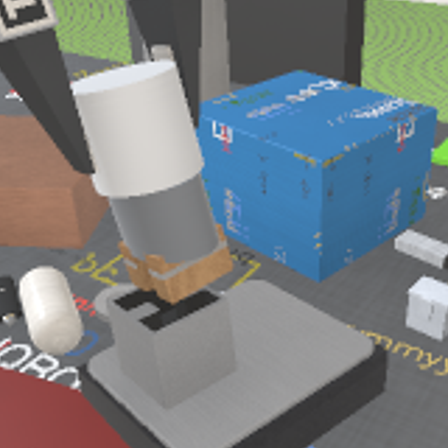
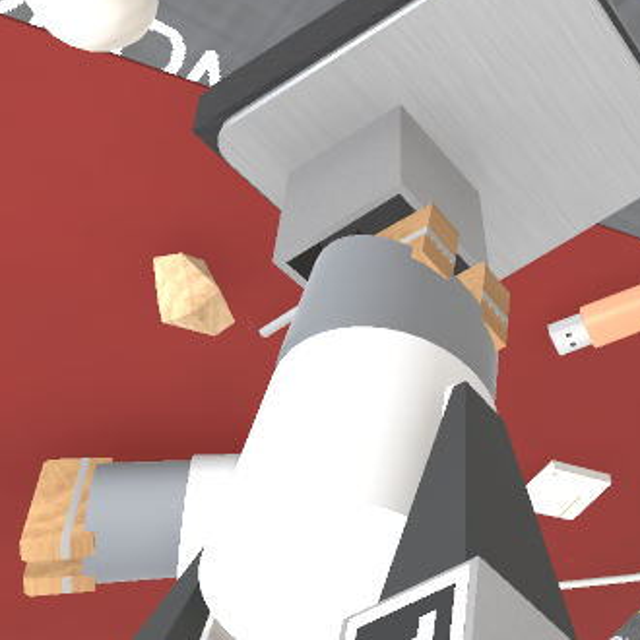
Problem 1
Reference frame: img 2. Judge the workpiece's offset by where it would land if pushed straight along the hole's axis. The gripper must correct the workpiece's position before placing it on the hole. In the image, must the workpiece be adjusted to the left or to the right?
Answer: To the left
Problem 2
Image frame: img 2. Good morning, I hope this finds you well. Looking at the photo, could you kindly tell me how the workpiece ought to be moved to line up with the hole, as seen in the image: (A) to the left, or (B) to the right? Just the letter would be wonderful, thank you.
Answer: A
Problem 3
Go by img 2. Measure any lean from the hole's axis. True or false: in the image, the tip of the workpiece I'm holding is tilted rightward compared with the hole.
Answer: True
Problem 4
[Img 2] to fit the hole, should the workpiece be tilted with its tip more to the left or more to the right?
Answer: left
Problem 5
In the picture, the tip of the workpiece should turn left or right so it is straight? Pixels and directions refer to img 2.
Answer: left
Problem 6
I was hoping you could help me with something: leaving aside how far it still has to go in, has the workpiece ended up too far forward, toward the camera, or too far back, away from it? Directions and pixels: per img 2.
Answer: forward
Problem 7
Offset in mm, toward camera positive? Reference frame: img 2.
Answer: 3.5 mm
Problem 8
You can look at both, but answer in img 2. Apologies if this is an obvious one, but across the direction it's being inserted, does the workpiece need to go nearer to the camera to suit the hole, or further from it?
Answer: further
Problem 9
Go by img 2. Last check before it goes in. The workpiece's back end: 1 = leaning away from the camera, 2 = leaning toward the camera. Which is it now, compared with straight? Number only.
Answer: 2
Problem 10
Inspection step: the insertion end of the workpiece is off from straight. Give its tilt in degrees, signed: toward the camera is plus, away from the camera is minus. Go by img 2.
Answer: -3°
